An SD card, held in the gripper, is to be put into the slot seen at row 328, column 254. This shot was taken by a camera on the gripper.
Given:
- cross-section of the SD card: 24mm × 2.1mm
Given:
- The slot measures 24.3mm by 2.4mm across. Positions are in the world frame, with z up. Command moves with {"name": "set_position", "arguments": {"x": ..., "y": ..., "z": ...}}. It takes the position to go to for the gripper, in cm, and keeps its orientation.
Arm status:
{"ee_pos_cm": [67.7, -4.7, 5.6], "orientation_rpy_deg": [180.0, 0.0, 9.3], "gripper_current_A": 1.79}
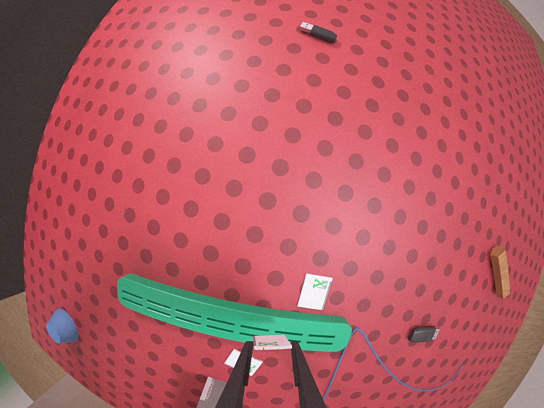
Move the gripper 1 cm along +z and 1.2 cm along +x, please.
{"name": "set_position", "arguments": {"x": 68.9, "y": -4.7, "z": 6.6}}
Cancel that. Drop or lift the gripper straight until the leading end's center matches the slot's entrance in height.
{"name": "set_position", "arguments": {"x": 67.7, "y": -4.7, "z": 3.5}}
